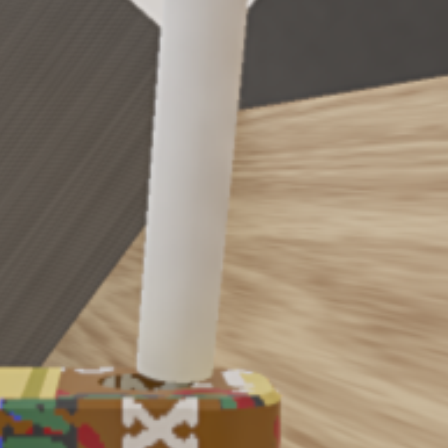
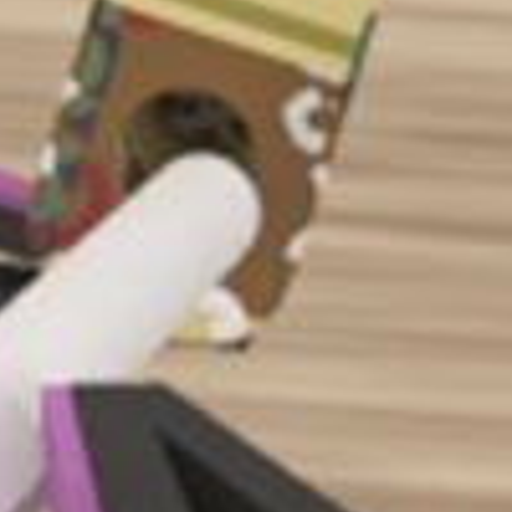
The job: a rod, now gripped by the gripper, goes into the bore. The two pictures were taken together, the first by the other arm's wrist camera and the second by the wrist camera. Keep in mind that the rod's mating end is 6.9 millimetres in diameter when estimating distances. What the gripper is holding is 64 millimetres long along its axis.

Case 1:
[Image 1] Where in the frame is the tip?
(174, 369)
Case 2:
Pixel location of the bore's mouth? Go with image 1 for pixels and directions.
(146, 381)
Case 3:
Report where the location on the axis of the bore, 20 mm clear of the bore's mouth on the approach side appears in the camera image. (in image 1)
(148, 154)
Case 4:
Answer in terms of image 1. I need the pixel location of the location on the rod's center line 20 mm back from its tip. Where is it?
(193, 148)
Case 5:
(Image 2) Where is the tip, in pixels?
(204, 210)
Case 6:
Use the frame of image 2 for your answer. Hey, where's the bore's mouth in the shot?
(186, 157)
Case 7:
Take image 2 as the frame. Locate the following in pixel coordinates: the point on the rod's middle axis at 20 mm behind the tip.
(111, 302)
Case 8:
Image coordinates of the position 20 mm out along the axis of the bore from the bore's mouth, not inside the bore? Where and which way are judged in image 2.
(154, 243)
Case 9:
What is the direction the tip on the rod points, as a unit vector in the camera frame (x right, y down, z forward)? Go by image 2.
[0.37, -0.10, 0.93]
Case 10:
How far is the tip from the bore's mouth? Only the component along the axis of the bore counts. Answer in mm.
0.7 mm
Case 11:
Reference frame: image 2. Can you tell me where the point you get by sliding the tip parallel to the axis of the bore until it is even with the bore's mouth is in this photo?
(205, 207)
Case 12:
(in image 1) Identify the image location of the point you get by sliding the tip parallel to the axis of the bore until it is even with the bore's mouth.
(174, 377)
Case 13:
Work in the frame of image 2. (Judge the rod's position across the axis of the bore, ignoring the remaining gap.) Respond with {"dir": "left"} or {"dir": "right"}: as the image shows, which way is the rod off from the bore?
{"dir": "right"}
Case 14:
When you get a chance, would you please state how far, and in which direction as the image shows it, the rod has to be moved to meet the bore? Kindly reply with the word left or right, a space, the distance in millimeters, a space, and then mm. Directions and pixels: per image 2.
left 1.2 mm
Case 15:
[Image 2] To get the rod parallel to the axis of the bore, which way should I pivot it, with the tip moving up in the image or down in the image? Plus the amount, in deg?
0.6° down
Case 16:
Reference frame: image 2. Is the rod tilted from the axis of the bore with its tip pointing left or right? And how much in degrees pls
9.9° right
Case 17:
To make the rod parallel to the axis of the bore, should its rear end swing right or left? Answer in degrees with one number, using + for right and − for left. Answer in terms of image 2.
9.9
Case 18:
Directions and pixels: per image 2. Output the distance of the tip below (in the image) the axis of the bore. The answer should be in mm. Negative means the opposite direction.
3.1
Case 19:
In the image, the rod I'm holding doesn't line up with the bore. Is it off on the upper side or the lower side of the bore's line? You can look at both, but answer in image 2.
lower
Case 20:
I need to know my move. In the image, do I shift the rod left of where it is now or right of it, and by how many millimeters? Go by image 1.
Left of it, 2.5 mm
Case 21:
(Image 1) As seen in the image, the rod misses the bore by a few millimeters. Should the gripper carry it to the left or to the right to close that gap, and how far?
To the left, 2.5 mm
